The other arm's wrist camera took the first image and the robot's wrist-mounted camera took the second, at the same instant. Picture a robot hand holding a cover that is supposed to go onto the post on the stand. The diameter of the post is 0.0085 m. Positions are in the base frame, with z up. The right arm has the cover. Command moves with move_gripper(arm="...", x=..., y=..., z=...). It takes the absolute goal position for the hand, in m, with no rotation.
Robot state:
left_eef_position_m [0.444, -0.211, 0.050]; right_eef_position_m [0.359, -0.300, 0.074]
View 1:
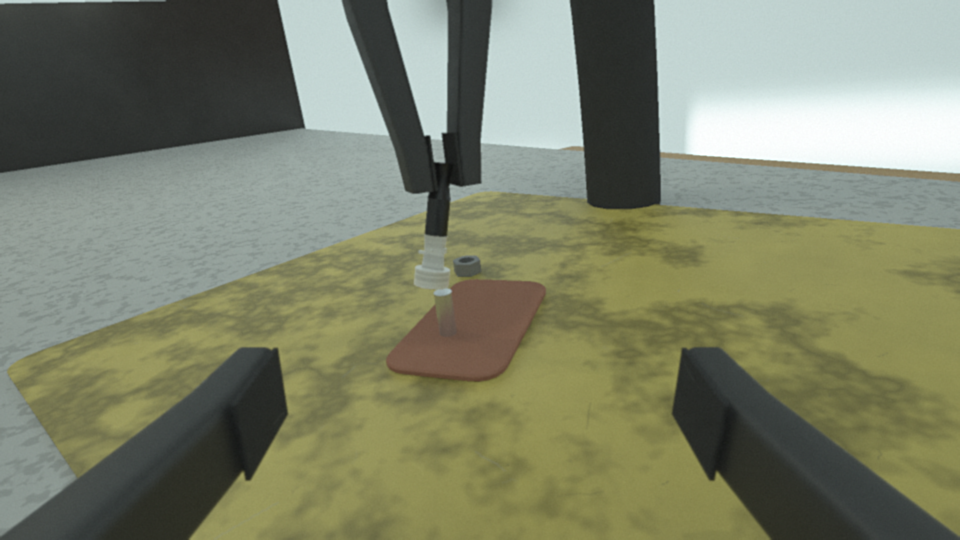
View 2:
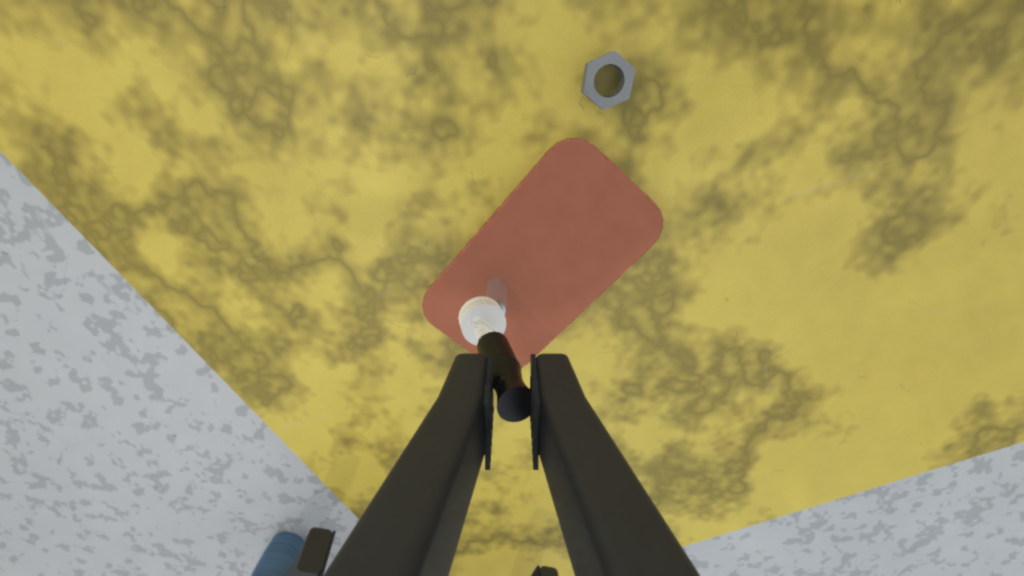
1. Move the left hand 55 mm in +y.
move_gripper(arm="left", x=0.444, y=-0.156, z=0.050)
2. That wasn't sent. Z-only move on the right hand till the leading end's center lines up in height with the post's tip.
move_gripper(arm="right", x=0.359, y=-0.300, z=0.069)
